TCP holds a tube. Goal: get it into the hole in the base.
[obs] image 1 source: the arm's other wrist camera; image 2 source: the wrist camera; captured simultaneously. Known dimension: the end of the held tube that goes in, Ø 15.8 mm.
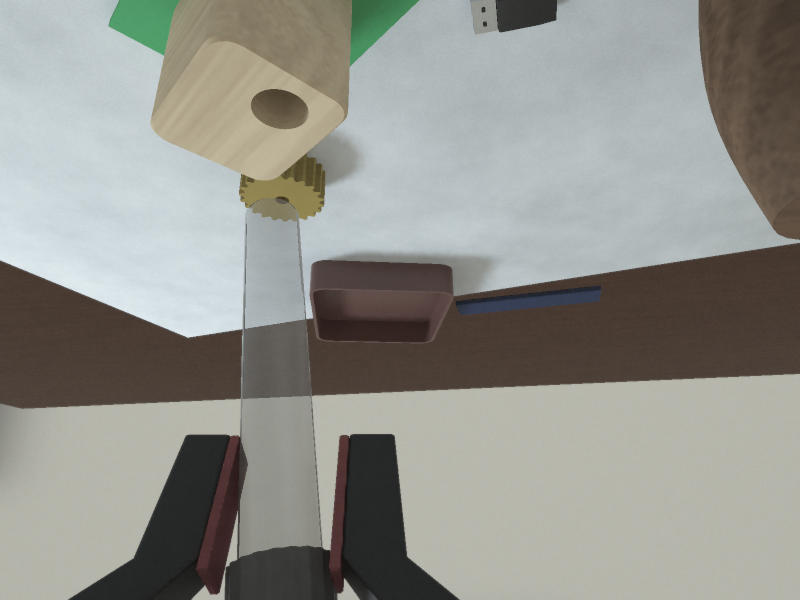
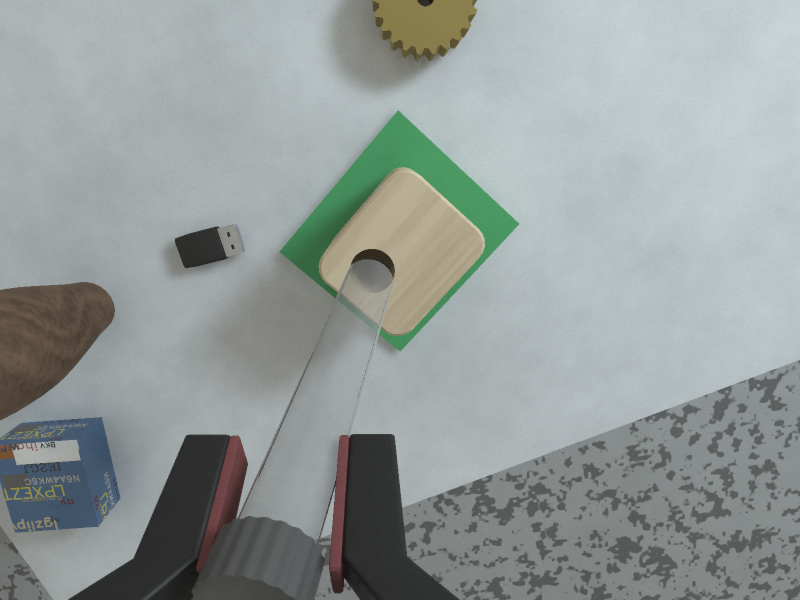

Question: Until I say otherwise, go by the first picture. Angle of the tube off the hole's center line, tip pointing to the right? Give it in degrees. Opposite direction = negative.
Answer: -4
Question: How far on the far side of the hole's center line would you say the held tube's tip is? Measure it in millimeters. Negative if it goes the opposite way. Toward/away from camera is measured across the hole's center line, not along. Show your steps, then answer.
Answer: Tip at (272, 216), hole at (280, 110)
Gap along the axis ≈ 36.1 mm
Pushed straight in, it lands at (281, 120)
Its miss has a component of 10.4 px further from the camera
Scale that way ≈ 2.1 px/mm
Offset = 10.4 / 2.1 = 5.0 mm
=> 5.0
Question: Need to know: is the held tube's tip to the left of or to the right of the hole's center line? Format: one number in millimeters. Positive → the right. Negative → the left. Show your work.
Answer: Tip at (272, 216), hole at (280, 110)
Gap along the axis ≈ 36.1 mm
Pushed straight in, it lands at (281, 120)
Its miss has a component of 2.5 px to the right
Scale that way ≈ 3.2 px/mm
Offset = 2.5 / 3.2 = 0.8 mm
=> 0.8
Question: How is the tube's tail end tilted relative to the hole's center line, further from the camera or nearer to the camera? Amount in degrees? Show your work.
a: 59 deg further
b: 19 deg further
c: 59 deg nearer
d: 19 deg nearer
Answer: If it were straight, the tube would be seen about 60° from end-on
It's seen about 41° from end-on
Its tail end leans 60 - 41 = 19° nearer to the camera, so its tip points further from the camera
=> d
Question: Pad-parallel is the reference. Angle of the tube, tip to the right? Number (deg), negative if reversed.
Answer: -9
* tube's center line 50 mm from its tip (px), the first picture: (275, 352)
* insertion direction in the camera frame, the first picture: [-0.01, -0.92, 0.38]
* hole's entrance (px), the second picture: (372, 271)
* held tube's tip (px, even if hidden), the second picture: (370, 278)
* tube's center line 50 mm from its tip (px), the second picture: (334, 376)
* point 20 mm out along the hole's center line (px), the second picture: (370, 282)
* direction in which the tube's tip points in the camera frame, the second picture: [0.14, -0.53, 0.84]
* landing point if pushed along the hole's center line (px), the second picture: (373, 258)
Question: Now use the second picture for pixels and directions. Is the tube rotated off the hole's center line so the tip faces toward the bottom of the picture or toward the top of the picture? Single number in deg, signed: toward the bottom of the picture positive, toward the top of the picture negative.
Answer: -17
